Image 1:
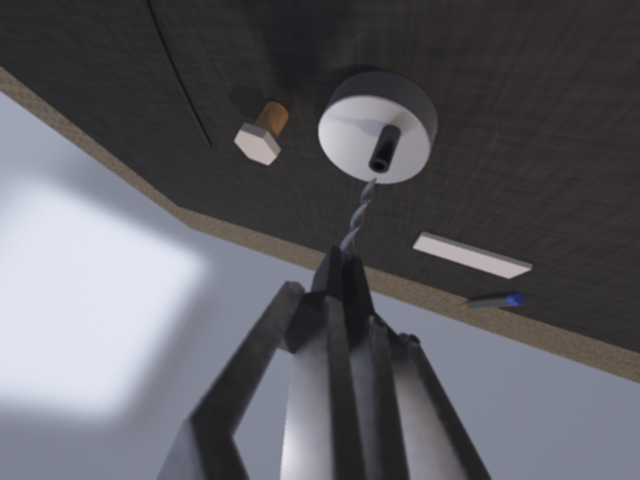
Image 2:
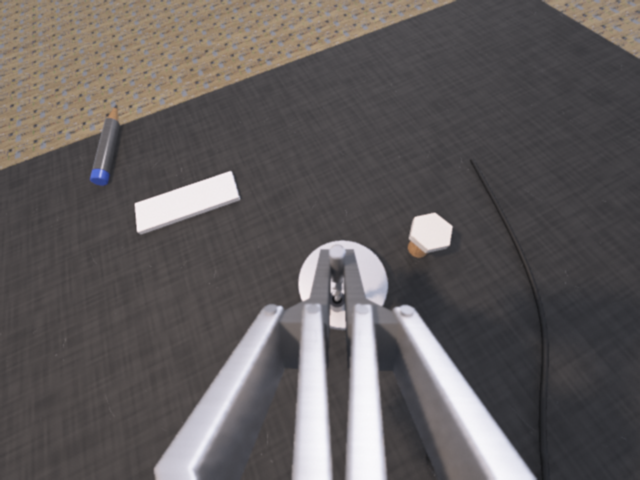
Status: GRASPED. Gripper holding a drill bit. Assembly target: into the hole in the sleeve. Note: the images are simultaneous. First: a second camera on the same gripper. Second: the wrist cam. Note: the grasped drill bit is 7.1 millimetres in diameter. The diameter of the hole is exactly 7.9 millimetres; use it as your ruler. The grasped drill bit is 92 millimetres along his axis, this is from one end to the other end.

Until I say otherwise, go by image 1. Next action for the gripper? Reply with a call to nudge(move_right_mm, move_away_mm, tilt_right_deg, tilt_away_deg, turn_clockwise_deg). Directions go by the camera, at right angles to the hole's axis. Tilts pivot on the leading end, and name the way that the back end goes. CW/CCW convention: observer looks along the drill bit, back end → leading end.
nudge(0.0, 0.3, 1, -1, 0)
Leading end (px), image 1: [373, 180]
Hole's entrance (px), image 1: [378, 166]
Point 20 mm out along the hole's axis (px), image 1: [368, 192]
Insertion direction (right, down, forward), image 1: [0.37, -0.87, 0.33]
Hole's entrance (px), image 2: [337, 298]
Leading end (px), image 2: [337, 296]
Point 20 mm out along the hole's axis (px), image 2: [336, 293]
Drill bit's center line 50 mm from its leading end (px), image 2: [337, 278]
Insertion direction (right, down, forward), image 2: [0.06, 0.40, 0.92]
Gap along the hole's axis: 11.1 mm
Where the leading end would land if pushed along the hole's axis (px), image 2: [337, 299]
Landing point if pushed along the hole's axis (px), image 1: [378, 166]
